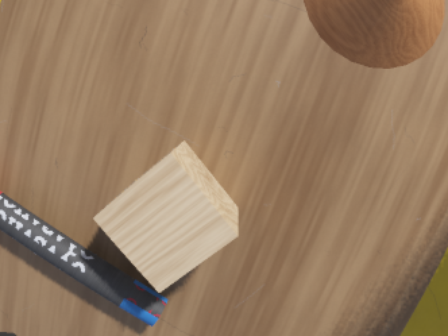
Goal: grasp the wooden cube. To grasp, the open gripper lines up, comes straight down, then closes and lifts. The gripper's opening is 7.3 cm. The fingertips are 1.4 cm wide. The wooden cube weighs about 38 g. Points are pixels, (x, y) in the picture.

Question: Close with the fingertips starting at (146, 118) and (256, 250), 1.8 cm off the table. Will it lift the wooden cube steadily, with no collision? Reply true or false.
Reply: true
